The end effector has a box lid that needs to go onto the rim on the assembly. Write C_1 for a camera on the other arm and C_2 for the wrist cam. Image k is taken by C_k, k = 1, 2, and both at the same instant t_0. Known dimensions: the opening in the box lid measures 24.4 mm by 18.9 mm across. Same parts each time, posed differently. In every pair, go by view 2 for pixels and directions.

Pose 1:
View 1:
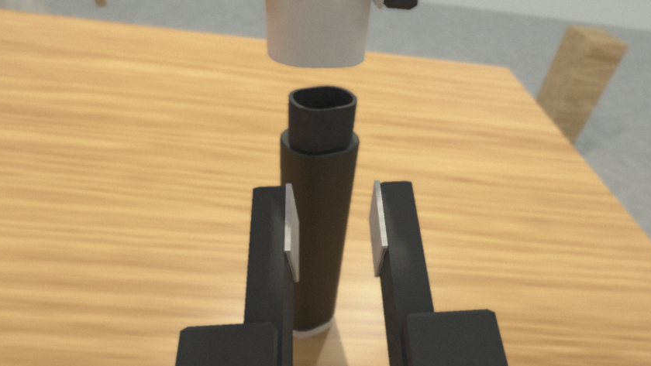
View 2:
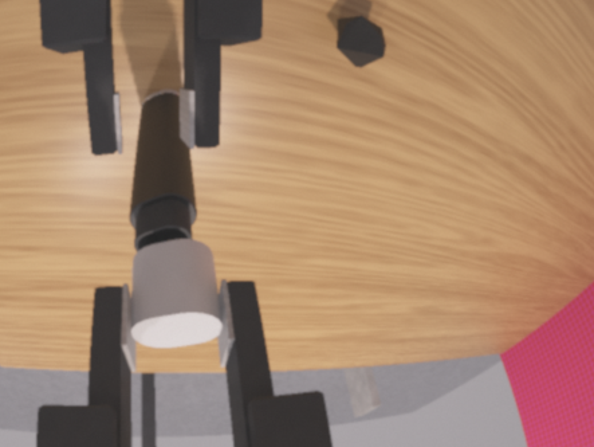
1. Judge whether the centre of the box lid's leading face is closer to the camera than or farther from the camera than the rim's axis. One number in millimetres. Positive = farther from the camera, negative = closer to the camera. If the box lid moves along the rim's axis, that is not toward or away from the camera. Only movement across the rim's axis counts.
-9.1
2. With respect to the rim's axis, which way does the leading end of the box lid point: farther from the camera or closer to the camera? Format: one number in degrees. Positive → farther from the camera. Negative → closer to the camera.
-2.9
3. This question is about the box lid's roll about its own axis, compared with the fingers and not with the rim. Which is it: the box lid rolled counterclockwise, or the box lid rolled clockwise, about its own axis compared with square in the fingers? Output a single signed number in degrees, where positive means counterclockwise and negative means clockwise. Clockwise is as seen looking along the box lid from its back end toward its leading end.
14.1
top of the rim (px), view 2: (163, 244)

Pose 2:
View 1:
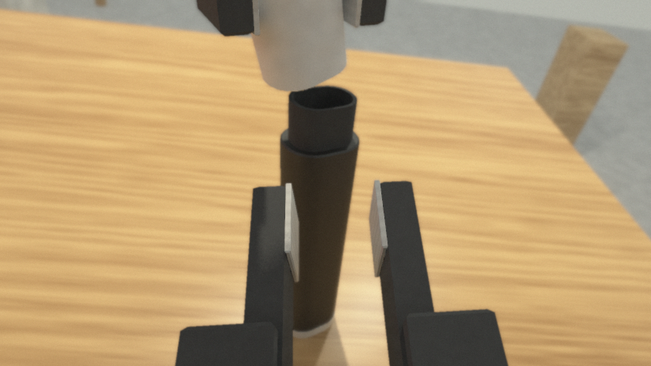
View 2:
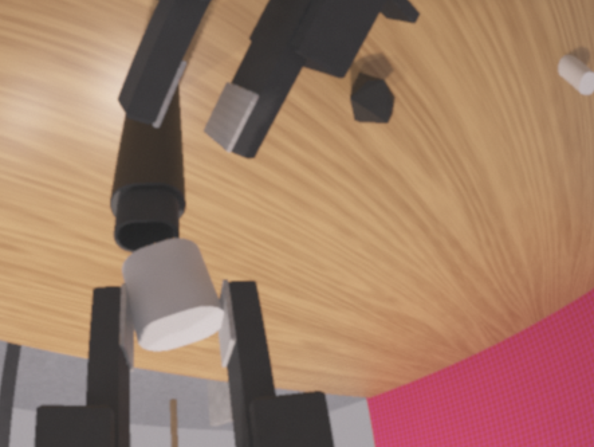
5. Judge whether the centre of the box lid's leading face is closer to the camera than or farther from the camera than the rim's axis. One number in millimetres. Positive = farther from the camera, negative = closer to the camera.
3.7
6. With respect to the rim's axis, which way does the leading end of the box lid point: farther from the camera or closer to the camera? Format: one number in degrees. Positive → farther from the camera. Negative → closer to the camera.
2.8
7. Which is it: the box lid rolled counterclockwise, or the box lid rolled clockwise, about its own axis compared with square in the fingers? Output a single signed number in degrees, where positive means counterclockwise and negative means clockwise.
10.0
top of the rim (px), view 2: (146, 237)

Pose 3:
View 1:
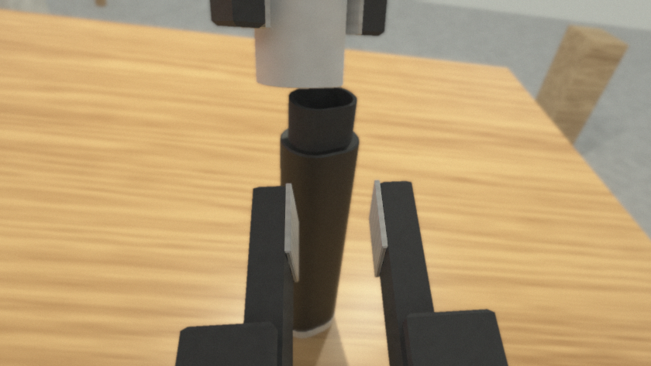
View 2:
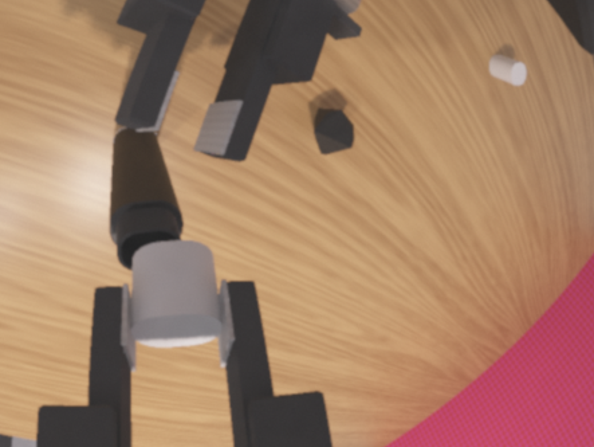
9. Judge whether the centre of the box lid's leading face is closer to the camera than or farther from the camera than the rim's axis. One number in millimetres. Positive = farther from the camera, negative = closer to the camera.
2.7
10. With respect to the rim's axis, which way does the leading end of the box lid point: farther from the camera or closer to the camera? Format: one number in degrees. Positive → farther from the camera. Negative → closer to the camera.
-15.1
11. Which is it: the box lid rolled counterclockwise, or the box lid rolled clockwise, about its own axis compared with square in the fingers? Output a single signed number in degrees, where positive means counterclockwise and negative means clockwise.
4.6
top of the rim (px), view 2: (149, 250)

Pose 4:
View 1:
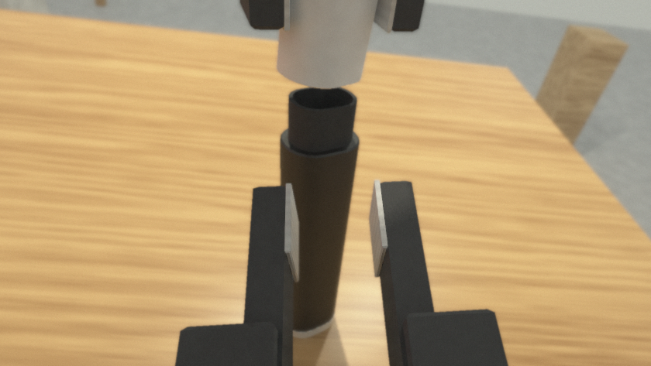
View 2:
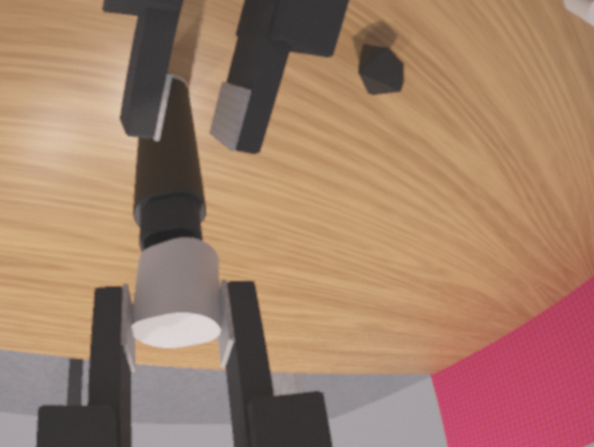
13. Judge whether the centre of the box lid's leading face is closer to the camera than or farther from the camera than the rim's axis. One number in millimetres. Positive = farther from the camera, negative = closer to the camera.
-1.6
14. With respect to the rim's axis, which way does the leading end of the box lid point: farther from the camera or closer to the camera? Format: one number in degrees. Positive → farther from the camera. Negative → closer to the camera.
-0.7
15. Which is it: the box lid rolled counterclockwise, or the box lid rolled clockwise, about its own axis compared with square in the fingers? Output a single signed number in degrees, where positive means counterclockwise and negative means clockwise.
29.1
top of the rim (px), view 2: (171, 244)

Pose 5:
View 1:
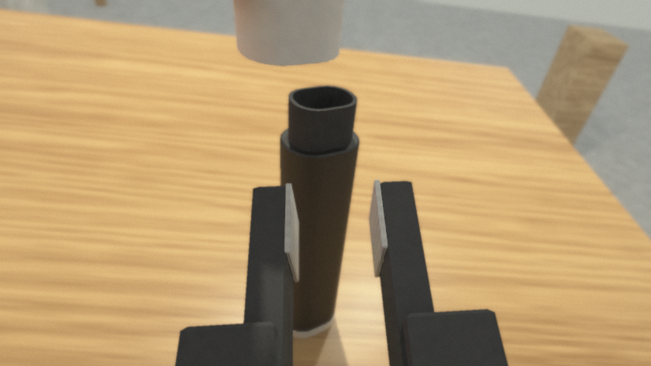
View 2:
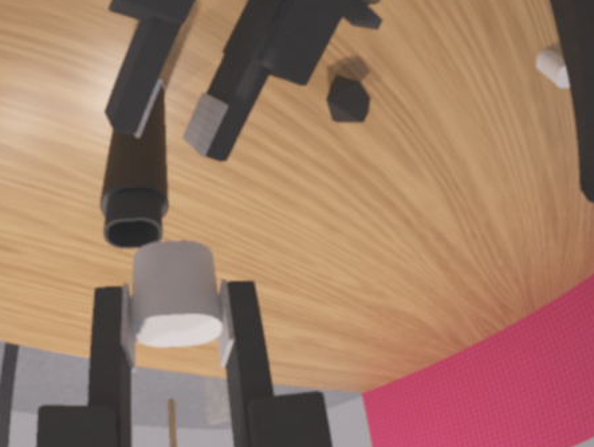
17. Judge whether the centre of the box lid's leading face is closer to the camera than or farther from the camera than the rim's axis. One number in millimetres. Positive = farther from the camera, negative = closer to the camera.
-6.6
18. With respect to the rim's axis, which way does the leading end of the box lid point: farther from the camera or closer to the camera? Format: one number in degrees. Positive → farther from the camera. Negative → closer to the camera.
0.0
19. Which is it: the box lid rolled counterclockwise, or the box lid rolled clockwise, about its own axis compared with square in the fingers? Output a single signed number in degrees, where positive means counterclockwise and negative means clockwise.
0.0
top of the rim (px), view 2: (132, 234)
